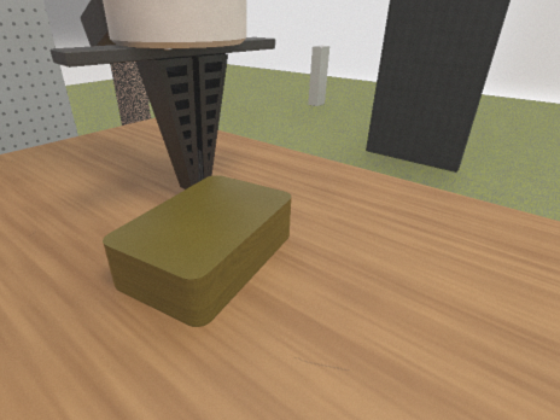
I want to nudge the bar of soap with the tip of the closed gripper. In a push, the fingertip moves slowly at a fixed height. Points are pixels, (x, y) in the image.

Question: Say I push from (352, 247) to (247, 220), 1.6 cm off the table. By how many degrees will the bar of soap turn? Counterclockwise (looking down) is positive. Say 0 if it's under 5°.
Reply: 18
